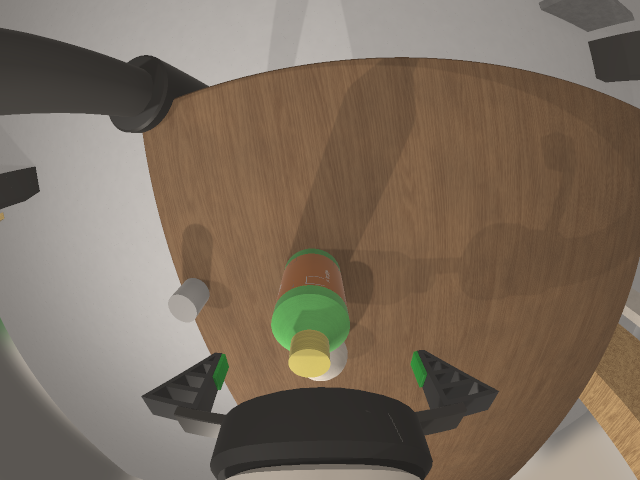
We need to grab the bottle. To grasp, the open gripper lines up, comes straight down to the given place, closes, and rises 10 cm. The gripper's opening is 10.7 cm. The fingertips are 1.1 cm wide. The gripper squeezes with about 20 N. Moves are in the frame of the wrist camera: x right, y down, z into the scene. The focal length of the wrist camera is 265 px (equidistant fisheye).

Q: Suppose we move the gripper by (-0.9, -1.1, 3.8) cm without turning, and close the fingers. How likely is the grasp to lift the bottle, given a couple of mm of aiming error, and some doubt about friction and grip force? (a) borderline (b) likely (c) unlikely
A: c
